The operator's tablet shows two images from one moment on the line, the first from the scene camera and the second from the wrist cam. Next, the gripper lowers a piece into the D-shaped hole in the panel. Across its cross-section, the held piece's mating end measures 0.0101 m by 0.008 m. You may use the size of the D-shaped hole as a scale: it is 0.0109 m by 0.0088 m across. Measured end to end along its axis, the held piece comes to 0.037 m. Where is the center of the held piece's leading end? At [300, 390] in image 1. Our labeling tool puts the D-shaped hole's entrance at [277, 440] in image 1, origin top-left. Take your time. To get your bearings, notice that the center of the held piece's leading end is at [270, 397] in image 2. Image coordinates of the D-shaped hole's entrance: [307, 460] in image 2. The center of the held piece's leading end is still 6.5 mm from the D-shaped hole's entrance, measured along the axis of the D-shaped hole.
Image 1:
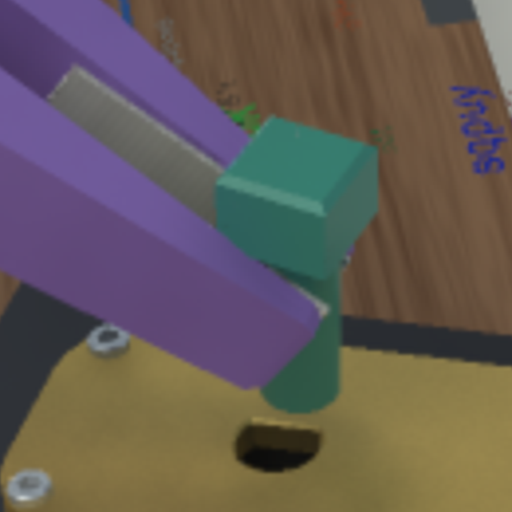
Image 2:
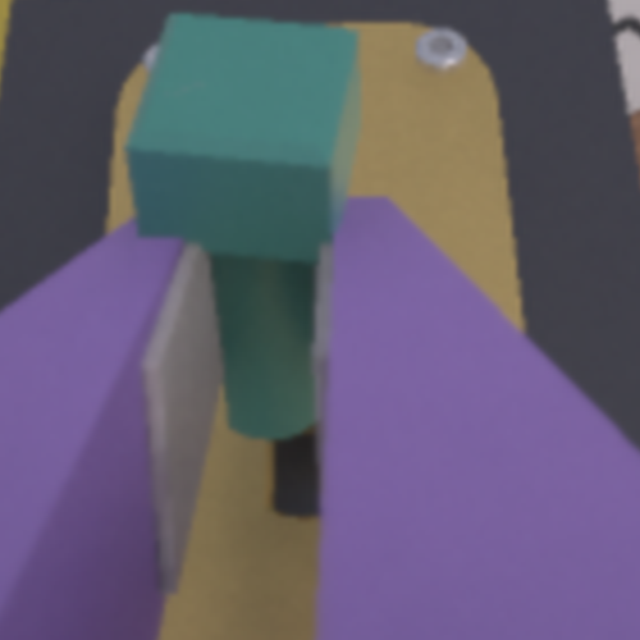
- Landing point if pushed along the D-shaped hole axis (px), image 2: [275, 435]
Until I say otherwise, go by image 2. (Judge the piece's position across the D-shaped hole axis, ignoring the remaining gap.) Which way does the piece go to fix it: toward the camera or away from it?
Toward the camera, 2.9 mm.
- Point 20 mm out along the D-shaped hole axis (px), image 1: [263, 318]
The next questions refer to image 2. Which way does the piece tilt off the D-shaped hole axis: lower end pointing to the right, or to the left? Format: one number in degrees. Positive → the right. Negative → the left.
-2
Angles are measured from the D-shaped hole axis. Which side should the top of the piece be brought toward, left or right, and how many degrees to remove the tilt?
Left, 2°
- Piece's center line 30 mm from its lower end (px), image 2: [250, 149]
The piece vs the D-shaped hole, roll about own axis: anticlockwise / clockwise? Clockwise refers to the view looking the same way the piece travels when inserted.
Clockwise
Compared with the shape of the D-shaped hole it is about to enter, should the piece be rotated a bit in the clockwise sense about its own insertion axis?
No
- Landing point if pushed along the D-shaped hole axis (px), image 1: [304, 428]
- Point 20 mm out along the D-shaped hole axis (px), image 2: [294, 332]
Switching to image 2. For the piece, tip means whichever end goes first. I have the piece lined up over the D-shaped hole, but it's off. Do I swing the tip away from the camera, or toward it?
Away from the camera.
